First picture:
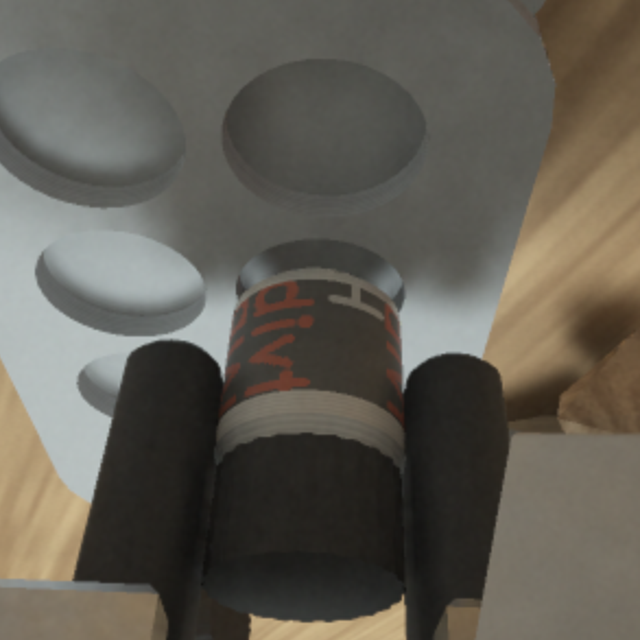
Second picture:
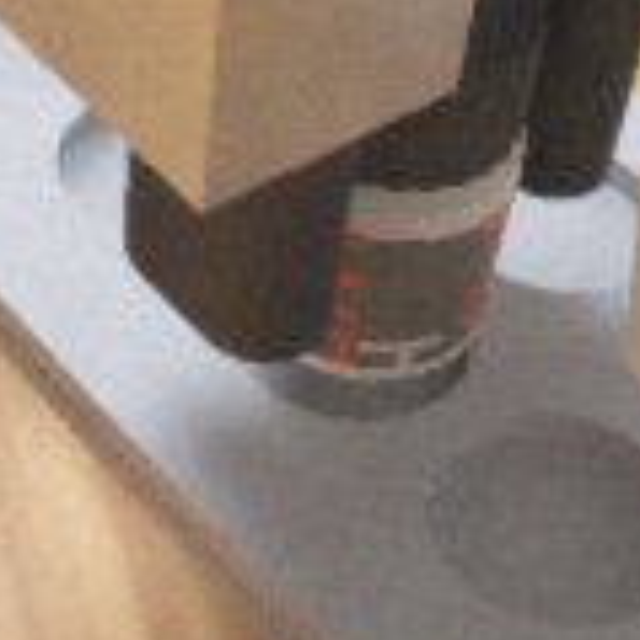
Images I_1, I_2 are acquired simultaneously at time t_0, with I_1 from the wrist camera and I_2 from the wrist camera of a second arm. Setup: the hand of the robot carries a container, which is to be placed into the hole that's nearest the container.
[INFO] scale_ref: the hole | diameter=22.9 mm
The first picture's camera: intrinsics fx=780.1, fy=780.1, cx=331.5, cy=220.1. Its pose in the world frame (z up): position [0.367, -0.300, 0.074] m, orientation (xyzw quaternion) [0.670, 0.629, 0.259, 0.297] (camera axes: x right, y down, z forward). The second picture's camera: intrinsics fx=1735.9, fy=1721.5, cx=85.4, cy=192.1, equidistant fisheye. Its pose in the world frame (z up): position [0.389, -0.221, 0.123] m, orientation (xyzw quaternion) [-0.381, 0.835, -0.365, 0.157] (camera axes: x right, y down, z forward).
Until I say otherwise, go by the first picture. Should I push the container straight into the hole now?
Yes. It's lined up and straight, so guide it straight in.
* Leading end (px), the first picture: (317, 311)
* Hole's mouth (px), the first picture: (320, 295)
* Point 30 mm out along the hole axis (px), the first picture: (309, 512)
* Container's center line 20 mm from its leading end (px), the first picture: (310, 450)
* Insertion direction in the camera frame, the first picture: [0.03, -0.72, 0.69]
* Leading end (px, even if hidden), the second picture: (360, 302)
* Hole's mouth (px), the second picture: (351, 323)
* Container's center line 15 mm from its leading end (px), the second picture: (382, 180)
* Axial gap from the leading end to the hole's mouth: 2.8 mm
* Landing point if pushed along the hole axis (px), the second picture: (356, 323)
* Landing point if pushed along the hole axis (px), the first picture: (318, 294)
